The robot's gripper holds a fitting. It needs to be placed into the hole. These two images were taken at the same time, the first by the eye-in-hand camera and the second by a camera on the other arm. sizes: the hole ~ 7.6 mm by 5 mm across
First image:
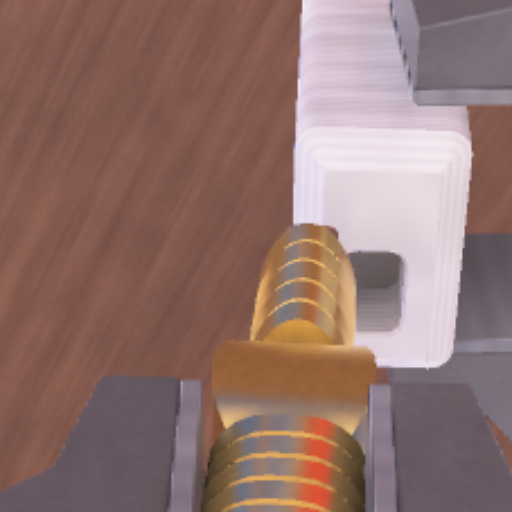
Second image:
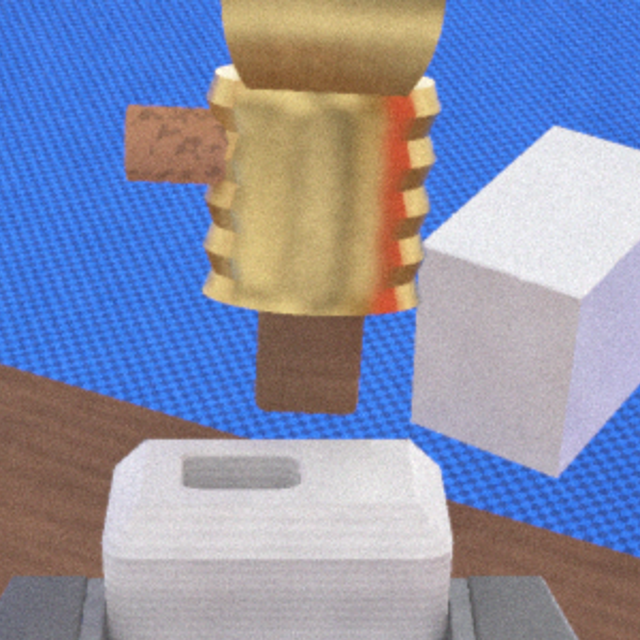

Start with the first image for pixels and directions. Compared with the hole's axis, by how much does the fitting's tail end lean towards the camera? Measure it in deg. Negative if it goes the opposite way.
3
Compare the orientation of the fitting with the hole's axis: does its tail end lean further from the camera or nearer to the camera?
Nearer
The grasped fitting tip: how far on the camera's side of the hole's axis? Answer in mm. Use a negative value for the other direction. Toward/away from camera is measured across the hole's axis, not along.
4.4
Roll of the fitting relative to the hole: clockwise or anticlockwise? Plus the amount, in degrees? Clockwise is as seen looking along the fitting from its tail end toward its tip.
0 degrees
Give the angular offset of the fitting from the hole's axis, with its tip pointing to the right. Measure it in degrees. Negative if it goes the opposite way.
2
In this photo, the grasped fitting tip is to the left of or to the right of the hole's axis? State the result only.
Left
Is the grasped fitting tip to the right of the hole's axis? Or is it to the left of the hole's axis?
Left
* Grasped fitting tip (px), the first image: (311, 262)
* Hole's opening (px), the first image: (371, 294)
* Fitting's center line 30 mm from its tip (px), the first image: (287, 483)
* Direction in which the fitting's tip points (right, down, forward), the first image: [0.05, -0.63, 0.77]
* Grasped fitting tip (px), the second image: (305, 401)
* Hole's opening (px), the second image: (240, 468)
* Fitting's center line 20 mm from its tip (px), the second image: (325, 76)
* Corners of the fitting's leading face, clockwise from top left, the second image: (255, 387), (355, 391), (357, 416), (254, 411)
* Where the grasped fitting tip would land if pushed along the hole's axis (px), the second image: (305, 434)
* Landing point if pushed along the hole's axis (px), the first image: (311, 246)
